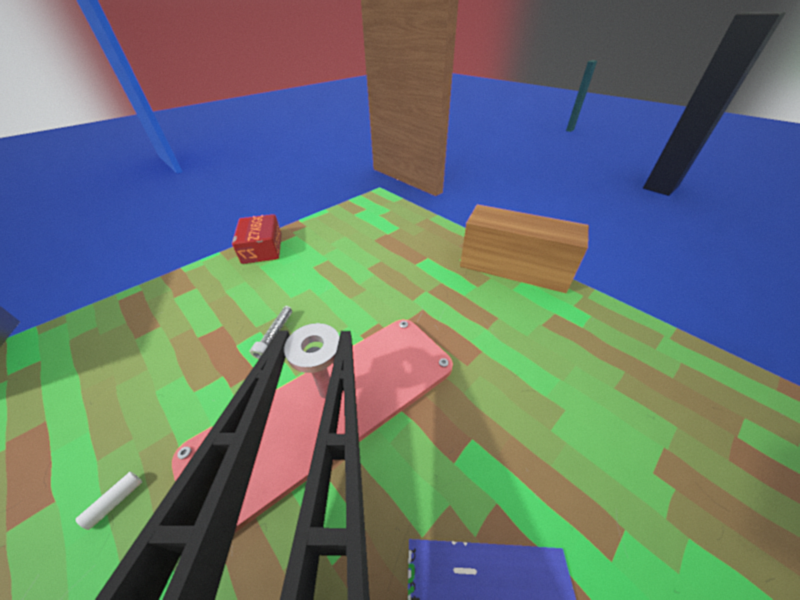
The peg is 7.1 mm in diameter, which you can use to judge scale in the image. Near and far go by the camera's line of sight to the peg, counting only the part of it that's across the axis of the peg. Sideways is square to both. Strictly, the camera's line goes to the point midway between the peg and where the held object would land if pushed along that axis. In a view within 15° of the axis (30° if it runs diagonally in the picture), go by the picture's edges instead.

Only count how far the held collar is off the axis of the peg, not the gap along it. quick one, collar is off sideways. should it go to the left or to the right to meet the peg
to the left
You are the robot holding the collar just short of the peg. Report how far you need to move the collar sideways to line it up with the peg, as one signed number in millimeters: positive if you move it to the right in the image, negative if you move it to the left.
-0.8 mm
